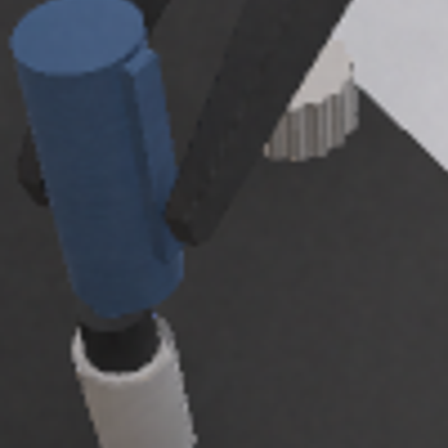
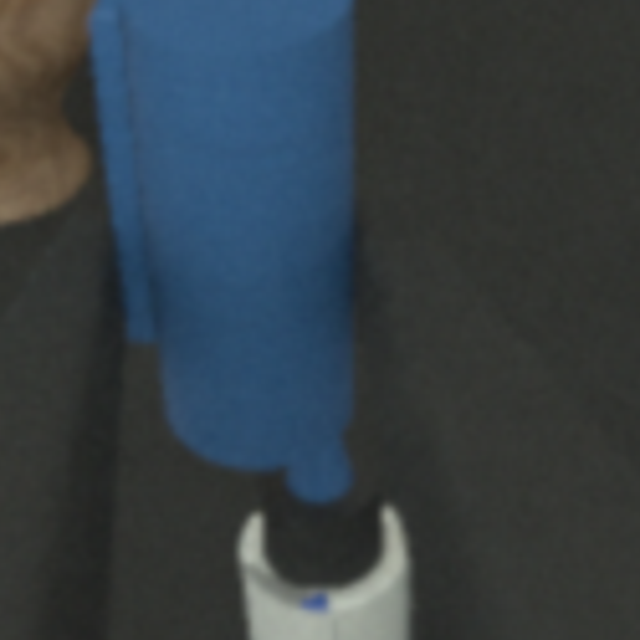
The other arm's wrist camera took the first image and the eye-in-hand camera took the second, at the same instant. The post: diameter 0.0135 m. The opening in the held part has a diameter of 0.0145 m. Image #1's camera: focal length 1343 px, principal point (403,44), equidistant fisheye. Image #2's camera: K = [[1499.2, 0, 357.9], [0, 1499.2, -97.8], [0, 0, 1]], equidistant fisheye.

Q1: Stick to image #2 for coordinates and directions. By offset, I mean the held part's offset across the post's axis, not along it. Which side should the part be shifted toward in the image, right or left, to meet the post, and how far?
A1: Right, 5.3 mm
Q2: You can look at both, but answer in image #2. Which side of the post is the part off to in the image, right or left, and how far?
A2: Left, 5.3 mm
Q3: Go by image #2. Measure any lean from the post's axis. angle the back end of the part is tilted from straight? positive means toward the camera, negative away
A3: +2°
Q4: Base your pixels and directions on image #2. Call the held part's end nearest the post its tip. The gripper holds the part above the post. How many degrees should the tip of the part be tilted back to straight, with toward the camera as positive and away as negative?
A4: +2°
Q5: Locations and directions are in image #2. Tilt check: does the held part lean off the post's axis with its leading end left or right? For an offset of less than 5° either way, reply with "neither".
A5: neither
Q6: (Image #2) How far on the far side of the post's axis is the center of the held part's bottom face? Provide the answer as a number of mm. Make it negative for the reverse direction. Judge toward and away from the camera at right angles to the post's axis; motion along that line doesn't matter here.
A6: 0.8
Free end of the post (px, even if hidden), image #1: (104,274)
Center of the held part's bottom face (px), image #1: (127,271)
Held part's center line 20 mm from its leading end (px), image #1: (107,178)
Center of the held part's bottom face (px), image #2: (259,399)
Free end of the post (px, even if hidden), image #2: (316,428)
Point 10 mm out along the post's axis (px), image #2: (312,355)
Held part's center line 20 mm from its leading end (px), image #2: (250,247)
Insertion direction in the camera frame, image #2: [0.02, 0.89, 0.45]
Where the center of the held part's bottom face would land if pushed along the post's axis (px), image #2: (262,426)
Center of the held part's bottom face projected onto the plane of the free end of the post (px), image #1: (131,286)
